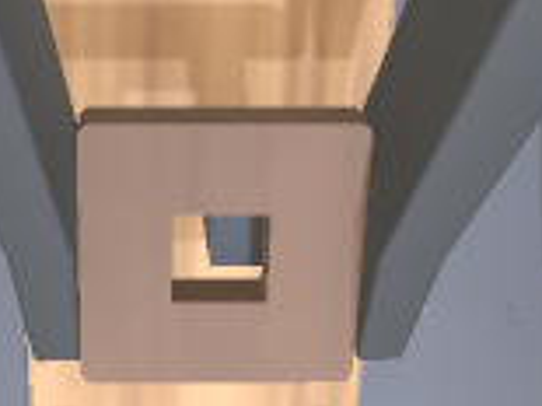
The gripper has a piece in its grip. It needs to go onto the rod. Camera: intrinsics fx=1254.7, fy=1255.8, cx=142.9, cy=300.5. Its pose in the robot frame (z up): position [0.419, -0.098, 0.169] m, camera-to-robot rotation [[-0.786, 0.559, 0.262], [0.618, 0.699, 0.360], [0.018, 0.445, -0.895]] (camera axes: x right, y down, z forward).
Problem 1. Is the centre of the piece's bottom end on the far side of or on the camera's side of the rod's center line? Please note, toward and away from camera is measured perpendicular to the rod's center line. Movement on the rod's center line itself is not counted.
Camera's side
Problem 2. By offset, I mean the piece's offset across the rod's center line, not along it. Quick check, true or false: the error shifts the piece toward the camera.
True
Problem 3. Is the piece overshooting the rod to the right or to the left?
left
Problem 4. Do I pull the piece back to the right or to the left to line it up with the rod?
right
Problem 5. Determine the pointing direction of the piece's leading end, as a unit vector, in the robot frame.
[0.00, 0.00, -1.00]
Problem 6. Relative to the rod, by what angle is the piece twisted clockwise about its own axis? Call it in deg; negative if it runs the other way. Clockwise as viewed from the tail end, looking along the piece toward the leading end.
0
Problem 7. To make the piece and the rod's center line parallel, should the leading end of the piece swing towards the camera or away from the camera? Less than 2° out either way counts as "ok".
ok
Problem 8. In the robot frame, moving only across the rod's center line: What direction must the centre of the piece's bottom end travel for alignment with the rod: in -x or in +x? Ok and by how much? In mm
-x, 1.7 mm
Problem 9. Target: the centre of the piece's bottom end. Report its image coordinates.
x=216, y=236
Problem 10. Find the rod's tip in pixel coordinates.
x=239, y=239
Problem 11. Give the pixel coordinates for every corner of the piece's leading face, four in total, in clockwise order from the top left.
x=77, y=105, x=363, y=105, x=342, y=355, x=82, y=356
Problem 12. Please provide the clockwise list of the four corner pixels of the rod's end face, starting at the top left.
x=211, y=212, x=269, y=212, x=266, y=265, x=209, y=265
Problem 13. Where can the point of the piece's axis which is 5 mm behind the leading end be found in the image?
x=219, y=254
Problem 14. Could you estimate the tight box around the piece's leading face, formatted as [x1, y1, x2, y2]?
[77, 105, 363, 356]
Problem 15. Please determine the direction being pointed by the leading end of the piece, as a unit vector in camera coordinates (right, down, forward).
[-0.02, -0.45, 0.90]
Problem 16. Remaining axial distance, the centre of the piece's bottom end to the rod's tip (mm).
1.3 mm
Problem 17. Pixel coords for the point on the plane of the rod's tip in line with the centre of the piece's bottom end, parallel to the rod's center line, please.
x=216, y=232
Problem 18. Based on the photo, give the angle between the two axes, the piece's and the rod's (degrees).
0°
